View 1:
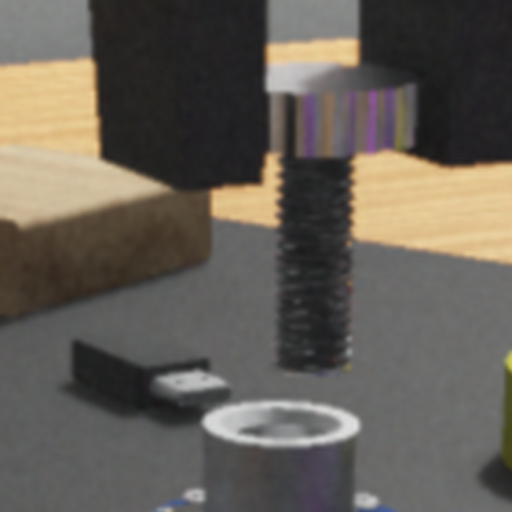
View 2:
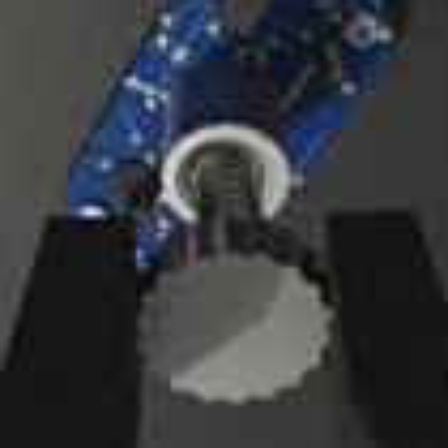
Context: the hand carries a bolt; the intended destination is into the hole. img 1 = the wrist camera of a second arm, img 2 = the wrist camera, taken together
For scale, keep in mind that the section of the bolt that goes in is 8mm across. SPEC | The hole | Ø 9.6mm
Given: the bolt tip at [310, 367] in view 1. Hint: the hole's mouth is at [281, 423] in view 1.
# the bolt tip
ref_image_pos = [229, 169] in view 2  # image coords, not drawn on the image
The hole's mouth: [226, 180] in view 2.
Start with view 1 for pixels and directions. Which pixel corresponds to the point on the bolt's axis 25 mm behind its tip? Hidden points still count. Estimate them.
[317, 106]
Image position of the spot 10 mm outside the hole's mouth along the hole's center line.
[283, 324]
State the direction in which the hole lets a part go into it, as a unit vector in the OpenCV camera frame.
[0.00, 0.93, 0.37]
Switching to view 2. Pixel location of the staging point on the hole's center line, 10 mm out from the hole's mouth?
[226, 229]
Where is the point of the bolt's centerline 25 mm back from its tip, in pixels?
[232, 312]
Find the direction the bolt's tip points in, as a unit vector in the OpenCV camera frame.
[0.00, -0.62, 0.78]
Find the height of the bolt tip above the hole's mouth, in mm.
7.2 mm
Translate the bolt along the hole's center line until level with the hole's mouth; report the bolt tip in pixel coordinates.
[228, 135]
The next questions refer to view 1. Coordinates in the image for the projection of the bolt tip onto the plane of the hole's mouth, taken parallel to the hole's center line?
[308, 439]
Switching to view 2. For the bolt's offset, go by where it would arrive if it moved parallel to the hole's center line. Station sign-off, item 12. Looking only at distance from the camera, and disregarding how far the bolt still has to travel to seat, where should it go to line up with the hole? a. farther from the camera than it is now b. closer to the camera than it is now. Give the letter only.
a
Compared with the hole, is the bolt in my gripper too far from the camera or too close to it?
It's too close to the camera.
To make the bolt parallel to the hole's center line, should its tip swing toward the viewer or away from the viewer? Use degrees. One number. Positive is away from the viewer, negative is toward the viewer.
0.2
